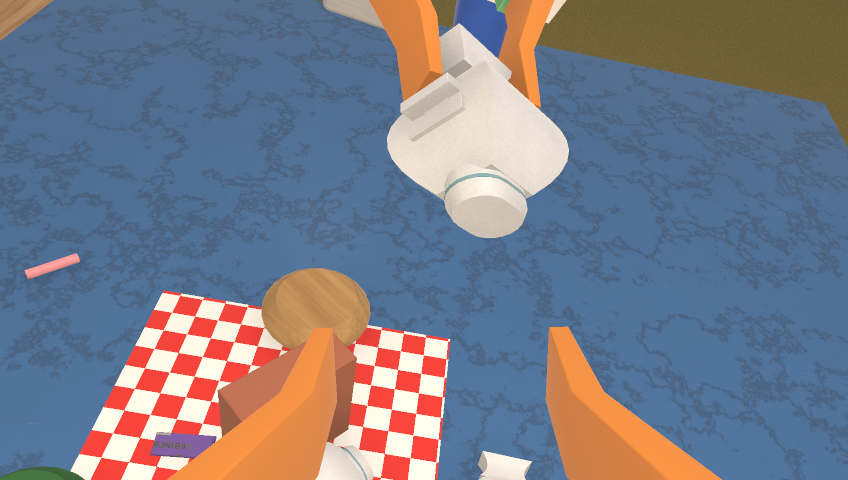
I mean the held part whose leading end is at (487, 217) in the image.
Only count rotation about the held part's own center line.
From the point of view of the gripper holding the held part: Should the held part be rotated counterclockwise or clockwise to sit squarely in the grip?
Clockwise
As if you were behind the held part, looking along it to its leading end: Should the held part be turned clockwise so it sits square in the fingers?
Yes
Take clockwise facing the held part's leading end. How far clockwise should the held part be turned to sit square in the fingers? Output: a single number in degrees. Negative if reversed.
-23
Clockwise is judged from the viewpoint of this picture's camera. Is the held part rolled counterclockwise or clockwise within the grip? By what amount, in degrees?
23 degrees clockwise
